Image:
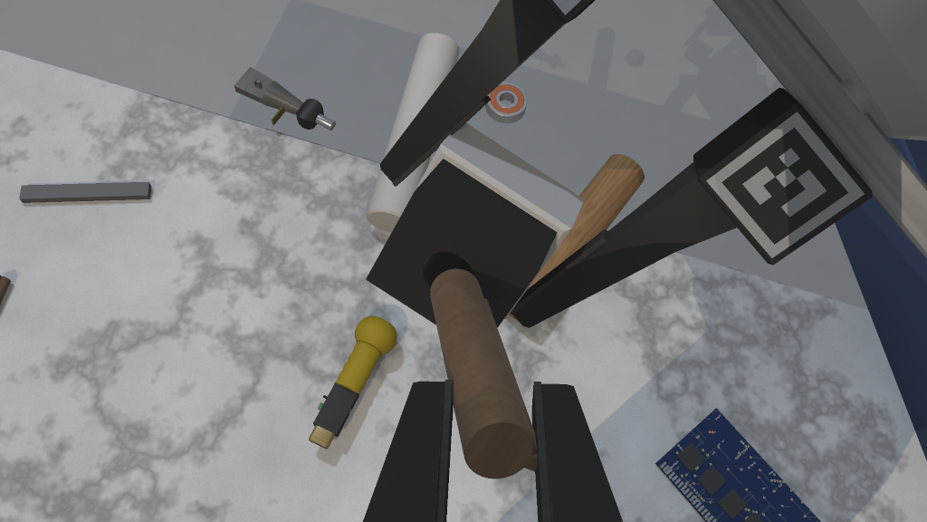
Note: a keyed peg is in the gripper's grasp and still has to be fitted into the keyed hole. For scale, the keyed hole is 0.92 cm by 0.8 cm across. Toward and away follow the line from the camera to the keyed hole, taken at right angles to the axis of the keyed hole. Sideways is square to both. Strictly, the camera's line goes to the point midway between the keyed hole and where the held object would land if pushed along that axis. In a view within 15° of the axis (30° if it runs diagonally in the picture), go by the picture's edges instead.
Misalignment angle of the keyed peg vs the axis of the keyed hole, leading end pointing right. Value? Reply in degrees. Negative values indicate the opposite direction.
-18
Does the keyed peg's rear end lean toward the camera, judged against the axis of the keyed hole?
Yes
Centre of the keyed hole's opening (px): [448, 275]
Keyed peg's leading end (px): [455, 291]
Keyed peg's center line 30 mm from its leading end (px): [486, 404]
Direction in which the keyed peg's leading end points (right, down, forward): [-0.14, -0.38, 0.91]
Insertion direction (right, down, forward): [0.30, -0.48, 0.82]
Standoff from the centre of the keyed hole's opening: 2.1 mm
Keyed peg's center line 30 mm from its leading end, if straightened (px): [370, 426]
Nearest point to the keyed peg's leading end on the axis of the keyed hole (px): [443, 282]
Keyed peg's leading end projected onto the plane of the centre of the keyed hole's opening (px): [459, 283]
